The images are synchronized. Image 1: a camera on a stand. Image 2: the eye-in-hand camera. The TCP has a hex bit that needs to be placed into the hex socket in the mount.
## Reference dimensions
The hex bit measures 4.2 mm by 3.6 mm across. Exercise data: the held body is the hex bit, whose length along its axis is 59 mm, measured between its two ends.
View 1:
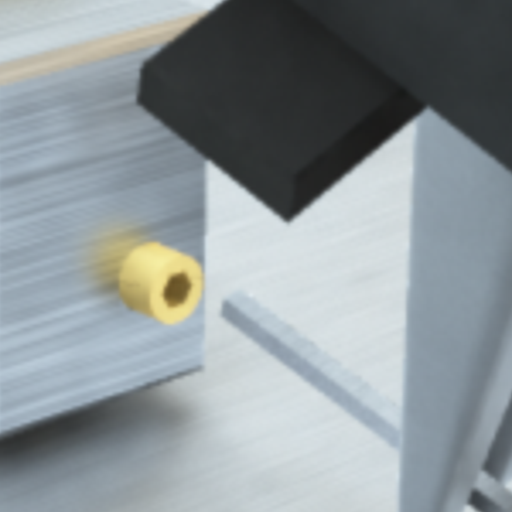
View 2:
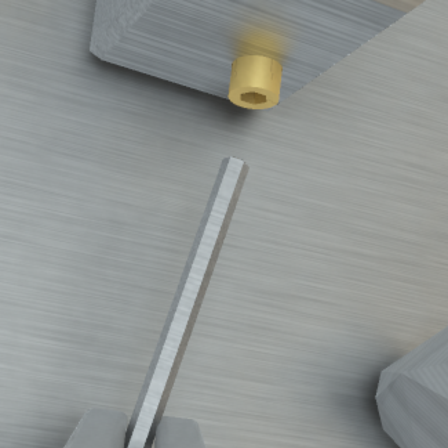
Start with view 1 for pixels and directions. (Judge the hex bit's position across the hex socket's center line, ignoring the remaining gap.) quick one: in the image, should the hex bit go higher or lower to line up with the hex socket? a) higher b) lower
b
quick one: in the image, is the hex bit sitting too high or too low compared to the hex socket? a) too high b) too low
a
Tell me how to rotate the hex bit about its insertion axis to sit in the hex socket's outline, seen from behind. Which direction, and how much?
Clockwise, 22 degrees
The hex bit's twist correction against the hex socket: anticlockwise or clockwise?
The twist correction is clockwise.
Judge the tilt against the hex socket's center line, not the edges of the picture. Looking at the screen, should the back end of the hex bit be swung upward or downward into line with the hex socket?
upward
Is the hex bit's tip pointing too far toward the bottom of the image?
No
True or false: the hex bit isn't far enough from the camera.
True
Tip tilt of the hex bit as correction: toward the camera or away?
As correction, the tip should be tilted 7° toward the camera.
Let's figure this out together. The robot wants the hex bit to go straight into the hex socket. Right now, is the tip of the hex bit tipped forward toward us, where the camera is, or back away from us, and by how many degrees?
Back away from us, 7 degrees.
